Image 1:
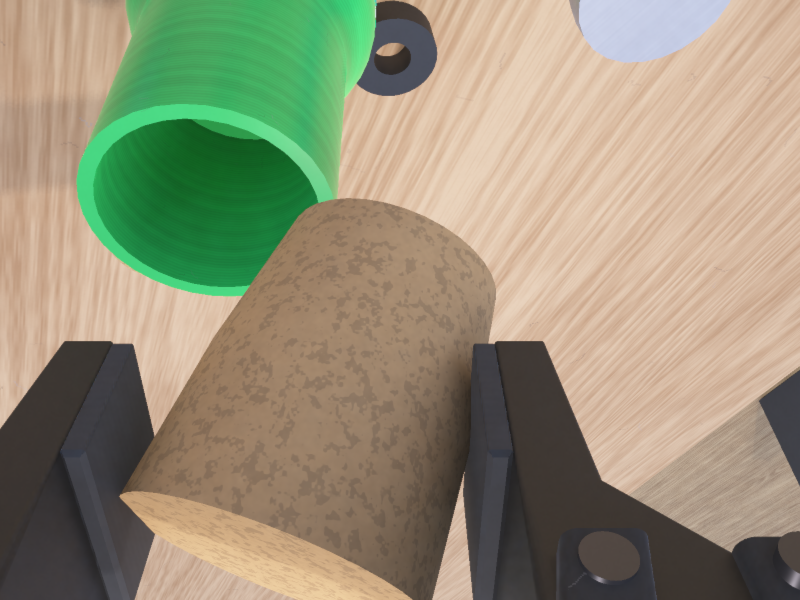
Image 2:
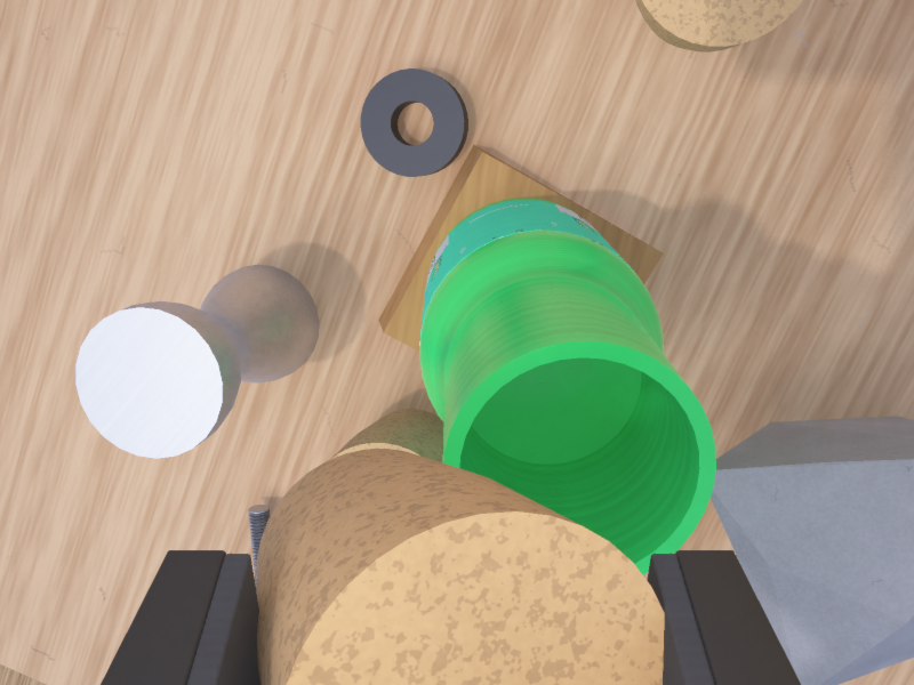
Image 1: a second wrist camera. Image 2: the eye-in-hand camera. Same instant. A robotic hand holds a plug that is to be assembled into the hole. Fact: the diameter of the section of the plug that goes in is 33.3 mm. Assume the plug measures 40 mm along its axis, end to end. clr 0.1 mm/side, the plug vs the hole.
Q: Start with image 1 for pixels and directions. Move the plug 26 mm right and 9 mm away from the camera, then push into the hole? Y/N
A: No. That move goes the wrong way. Tilt the plug's tail end 17° right and 14° towards the camera, pivoting on its leading end. Shift the plug 26 mm left and 9 mm away from the camera. Then push it straight in.

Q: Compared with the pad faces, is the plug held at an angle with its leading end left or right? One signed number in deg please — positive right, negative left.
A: 19
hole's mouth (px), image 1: x=208, y=211
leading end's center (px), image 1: x=391, y=271
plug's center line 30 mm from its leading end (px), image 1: x=306, y=479
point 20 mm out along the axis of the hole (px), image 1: x=185, y=312
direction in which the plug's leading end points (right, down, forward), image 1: [0.32, -0.81, 0.49]
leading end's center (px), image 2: x=372, y=561
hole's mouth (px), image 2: x=579, y=472
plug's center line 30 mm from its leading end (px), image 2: x=451, y=667
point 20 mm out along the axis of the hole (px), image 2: x=602, y=543
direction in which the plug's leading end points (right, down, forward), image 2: [-0.32, -0.11, 0.94]
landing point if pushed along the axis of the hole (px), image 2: x=382, y=500
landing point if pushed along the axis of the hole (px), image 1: x=392, y=189

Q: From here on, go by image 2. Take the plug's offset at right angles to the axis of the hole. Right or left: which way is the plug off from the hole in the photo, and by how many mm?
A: Left, 28 mm

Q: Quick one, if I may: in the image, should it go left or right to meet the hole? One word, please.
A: right

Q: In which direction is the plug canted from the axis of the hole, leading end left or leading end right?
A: left

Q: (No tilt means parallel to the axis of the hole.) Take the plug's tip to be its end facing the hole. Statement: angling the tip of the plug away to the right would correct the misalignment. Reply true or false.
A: true
